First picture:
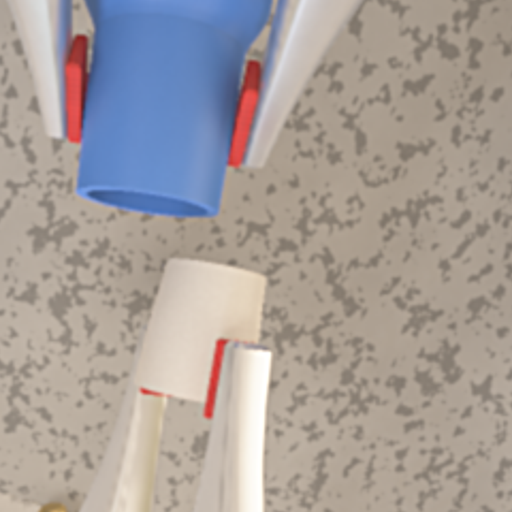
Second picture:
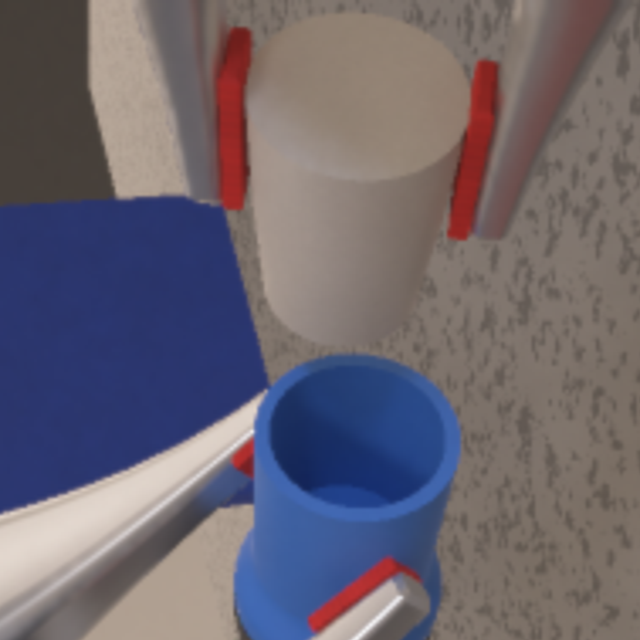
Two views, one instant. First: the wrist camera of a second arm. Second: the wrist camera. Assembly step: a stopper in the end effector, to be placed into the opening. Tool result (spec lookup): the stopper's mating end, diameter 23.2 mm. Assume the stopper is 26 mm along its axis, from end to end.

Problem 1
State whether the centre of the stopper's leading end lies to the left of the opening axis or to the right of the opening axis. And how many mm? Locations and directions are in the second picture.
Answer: 4 mm left
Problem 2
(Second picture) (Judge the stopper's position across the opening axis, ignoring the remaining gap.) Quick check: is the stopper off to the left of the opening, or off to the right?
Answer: It's off to the left.
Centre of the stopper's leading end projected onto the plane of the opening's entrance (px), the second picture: [335, 342]
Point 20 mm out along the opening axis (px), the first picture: [132, 308]
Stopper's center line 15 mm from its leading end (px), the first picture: [200, 343]
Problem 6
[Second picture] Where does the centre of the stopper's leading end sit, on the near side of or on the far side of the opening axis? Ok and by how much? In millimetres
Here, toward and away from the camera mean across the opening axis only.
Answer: 16 mm to the far side
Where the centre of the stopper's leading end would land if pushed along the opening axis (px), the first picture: [225, 218]
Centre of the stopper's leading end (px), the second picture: [341, 284]
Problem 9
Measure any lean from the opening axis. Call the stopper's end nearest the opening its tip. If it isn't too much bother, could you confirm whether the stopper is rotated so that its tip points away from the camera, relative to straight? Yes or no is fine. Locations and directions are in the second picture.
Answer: Yes
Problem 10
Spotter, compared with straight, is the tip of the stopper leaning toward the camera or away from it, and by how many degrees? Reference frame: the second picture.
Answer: Away from the camera, 2.9°
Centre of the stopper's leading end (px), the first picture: [216, 269]
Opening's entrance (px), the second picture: [357, 434]
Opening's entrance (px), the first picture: [147, 203]
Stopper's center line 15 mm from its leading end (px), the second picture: [350, 183]
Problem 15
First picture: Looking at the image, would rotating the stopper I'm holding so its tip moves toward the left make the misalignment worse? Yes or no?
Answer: No
